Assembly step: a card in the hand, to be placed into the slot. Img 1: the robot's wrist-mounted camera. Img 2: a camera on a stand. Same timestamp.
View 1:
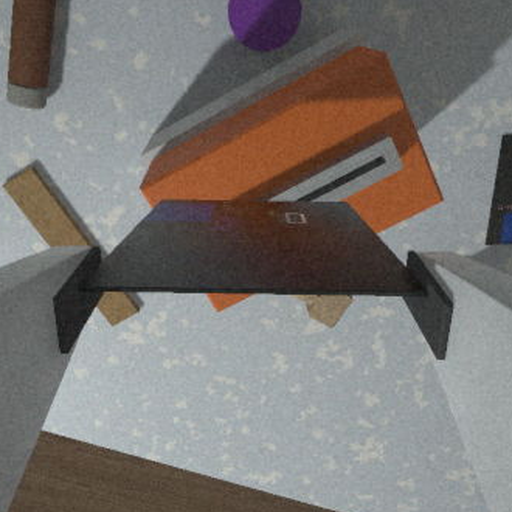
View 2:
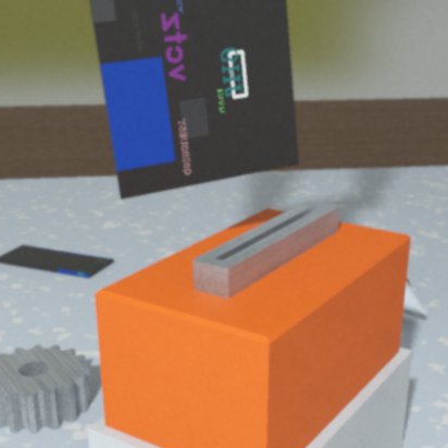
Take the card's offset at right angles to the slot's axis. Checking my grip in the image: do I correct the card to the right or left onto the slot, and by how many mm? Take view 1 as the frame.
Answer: Right, 15 mm
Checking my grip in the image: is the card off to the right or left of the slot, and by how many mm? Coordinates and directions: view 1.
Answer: Left, 15 mm
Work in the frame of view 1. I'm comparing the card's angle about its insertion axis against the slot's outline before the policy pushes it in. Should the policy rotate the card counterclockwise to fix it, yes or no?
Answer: Yes.
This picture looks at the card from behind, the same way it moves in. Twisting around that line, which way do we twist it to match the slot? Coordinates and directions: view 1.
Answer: Counterclockwise.
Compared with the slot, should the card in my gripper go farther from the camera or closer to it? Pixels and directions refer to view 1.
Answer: It should go farther from the camera.
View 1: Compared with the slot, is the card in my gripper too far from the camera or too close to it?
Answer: It's too close to the camera.
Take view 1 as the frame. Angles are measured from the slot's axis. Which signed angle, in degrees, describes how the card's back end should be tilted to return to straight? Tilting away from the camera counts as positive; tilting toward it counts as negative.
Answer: +8.0°
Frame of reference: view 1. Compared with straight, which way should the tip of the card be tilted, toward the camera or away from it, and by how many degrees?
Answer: Toward the camera, 8.0°
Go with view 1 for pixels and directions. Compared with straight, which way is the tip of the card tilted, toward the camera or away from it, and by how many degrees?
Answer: Away from the camera, 8.0°
